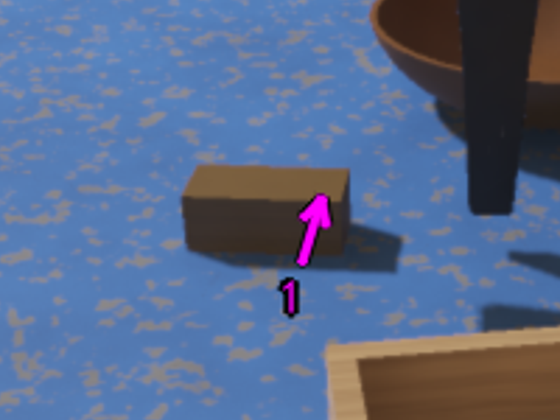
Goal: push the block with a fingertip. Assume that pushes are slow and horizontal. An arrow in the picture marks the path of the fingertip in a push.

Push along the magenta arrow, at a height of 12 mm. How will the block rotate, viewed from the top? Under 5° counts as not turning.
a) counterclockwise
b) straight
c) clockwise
a

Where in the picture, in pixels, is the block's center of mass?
(268, 209)

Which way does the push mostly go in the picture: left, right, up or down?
up

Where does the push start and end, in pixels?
From (302, 261) to (321, 199)
